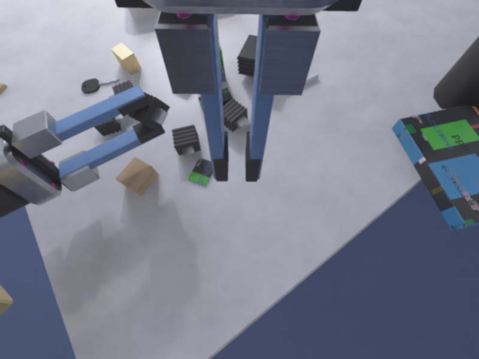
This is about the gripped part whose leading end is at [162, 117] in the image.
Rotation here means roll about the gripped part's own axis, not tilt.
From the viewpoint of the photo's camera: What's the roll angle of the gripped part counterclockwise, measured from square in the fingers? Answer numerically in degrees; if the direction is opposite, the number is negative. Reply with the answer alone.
28
